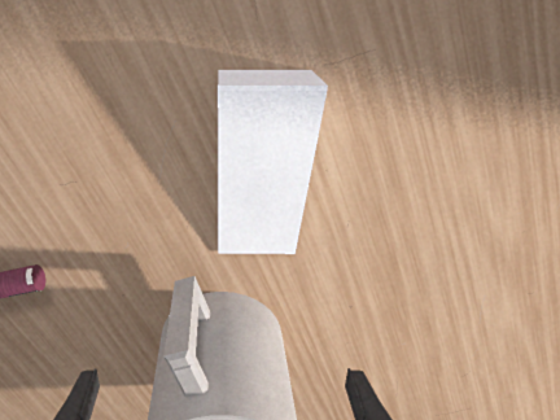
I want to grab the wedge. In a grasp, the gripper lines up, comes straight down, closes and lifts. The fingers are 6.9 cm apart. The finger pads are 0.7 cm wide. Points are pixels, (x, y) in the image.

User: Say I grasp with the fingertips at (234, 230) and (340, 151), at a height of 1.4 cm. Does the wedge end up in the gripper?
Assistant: No
